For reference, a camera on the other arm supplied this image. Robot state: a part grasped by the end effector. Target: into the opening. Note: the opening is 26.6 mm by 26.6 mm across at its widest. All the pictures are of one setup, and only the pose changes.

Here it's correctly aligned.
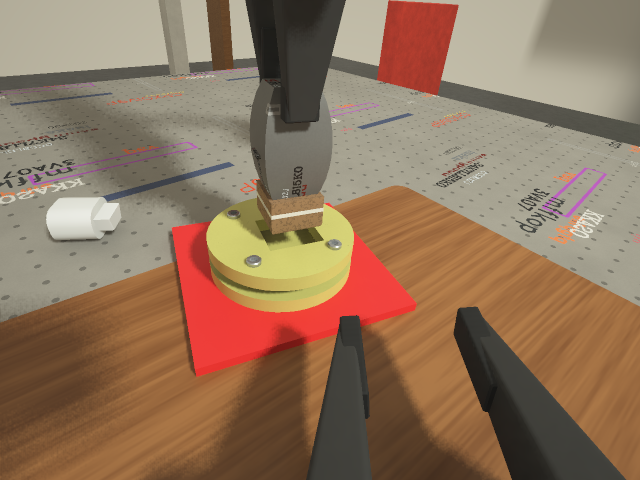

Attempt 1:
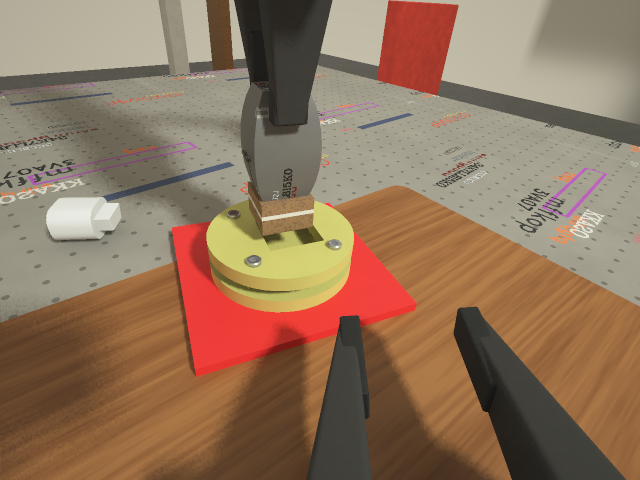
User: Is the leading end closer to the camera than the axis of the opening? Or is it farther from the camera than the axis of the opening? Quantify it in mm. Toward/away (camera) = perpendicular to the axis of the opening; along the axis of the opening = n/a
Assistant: 1.3 mm farther
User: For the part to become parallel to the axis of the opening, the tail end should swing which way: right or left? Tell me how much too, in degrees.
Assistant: 0°
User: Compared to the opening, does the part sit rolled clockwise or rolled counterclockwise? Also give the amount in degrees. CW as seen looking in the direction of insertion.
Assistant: 0°
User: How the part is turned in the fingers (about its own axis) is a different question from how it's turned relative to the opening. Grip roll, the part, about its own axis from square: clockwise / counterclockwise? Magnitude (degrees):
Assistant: 0°
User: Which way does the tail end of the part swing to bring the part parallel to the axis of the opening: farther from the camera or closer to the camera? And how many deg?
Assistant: 0°

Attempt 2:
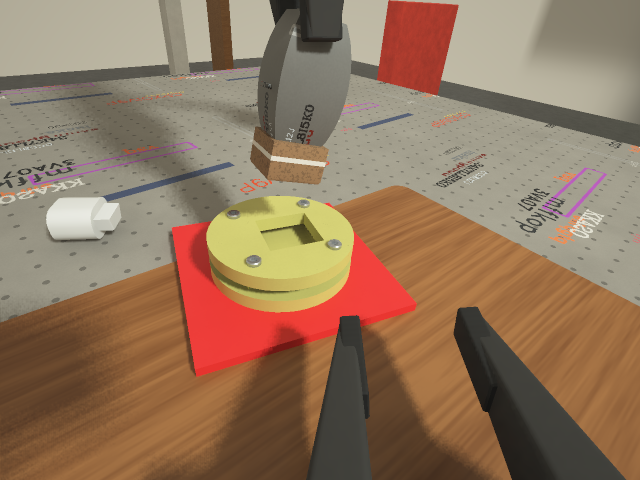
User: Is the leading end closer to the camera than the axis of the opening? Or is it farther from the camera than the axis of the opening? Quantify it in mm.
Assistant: 0.9 mm closer
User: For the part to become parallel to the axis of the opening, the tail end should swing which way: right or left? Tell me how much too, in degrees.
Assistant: 11° left
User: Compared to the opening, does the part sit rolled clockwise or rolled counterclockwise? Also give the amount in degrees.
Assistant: 2° counterclockwise
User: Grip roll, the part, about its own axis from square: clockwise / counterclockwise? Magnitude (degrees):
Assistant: 5° counterclockwise
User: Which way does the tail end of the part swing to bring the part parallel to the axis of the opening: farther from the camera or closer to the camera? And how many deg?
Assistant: 9° closer

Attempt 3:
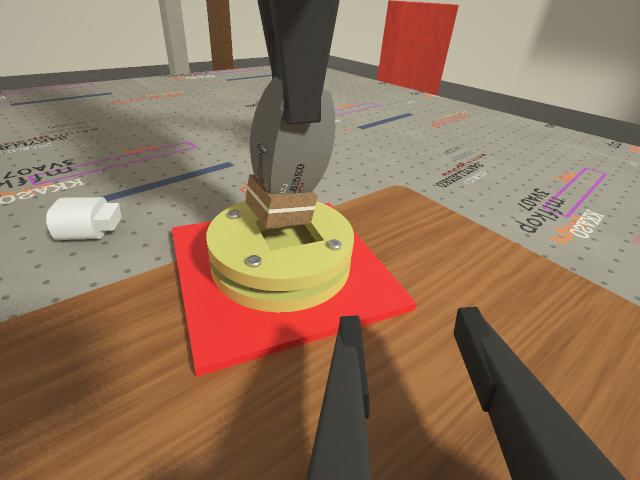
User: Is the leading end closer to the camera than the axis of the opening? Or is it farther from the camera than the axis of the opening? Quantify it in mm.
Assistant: 5.1 mm farther
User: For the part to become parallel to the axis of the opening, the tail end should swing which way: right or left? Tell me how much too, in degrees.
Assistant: 10° left
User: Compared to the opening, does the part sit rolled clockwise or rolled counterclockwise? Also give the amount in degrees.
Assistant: 9° counterclockwise
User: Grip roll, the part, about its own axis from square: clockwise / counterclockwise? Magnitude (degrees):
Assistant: 18° counterclockwise
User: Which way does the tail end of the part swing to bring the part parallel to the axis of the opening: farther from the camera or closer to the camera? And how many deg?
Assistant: 3° closer

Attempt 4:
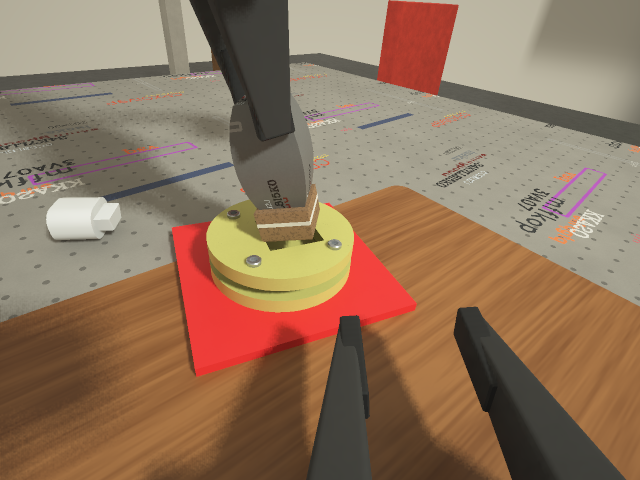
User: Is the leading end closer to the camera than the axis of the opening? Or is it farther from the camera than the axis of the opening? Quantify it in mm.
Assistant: 1.1 mm closer
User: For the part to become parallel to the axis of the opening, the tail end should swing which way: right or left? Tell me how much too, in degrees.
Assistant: 13° right
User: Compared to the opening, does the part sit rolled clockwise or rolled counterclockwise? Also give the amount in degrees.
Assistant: 31° clockwise
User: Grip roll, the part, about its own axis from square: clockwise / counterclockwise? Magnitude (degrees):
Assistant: 31° clockwise
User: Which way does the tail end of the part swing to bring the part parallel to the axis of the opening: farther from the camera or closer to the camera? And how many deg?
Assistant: 0°

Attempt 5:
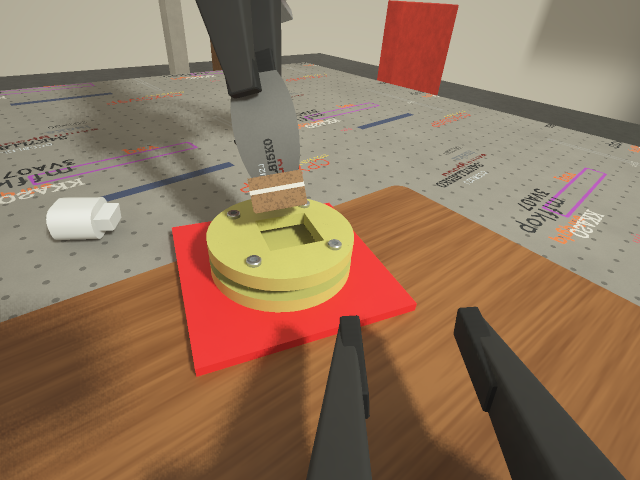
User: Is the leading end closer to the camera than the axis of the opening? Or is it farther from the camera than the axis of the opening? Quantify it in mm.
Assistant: 2.4 mm farther
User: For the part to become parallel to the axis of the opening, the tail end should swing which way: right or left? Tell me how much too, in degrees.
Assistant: 11° right
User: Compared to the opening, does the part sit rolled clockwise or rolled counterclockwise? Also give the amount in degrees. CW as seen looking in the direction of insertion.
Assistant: 18° clockwise
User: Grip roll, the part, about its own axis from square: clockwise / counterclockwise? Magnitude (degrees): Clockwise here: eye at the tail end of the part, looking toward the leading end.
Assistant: 17° counterclockwise
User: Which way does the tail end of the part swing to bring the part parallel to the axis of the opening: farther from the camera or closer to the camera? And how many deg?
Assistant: 30° closer

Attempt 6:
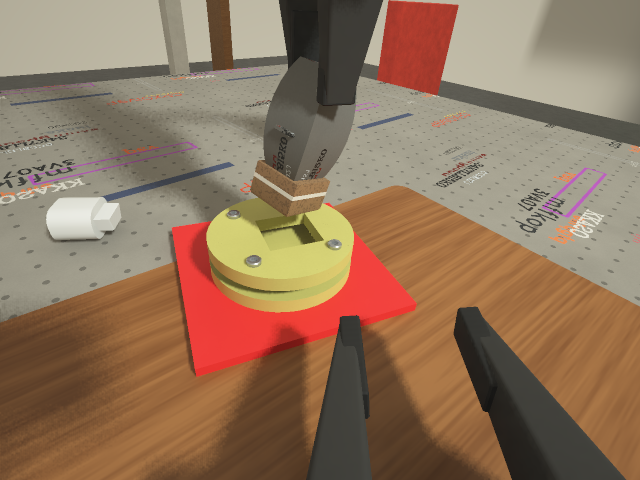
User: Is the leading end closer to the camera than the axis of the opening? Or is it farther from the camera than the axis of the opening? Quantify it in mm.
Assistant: 2.1 mm farther
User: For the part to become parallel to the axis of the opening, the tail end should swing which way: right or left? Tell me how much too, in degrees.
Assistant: 16° left
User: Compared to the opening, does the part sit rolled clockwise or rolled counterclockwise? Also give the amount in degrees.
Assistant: 27° counterclockwise
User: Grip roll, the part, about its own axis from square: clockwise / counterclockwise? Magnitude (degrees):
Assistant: 27° counterclockwise
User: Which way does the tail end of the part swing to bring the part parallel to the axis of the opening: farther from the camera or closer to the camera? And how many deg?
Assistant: 6° closer

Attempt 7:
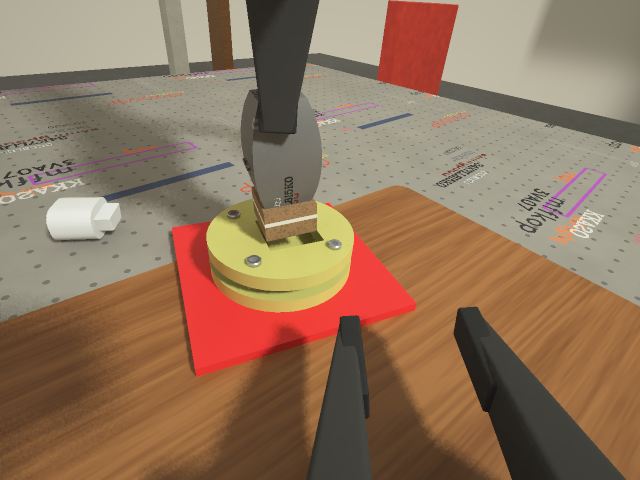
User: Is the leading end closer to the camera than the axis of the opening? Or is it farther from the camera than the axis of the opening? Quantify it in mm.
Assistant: 0.5 mm farther
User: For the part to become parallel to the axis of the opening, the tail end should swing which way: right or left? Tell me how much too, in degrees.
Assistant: 3° right
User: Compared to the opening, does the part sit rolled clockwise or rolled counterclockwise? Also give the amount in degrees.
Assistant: 2° clockwise
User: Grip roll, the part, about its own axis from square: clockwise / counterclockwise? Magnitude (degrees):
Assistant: 13° counterclockwise
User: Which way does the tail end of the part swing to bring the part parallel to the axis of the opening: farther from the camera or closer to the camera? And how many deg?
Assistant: 4° farther
